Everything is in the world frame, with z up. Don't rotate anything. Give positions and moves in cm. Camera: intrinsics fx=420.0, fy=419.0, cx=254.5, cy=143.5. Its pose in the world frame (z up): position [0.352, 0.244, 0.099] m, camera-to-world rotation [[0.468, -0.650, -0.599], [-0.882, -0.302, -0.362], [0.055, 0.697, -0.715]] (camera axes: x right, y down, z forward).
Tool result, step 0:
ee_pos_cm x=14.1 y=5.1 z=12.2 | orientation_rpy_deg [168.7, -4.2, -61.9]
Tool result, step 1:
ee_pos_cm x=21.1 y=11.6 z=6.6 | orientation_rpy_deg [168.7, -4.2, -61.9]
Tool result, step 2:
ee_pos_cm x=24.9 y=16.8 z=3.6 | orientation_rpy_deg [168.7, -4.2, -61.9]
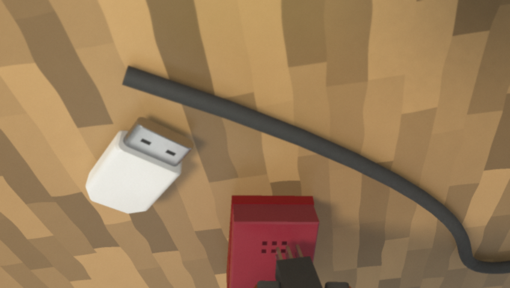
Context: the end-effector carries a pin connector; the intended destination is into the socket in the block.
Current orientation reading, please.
[168.7, -4.2, -61.9]
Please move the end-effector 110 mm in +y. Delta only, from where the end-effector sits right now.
x=0.0 y=11.0 z=0.0
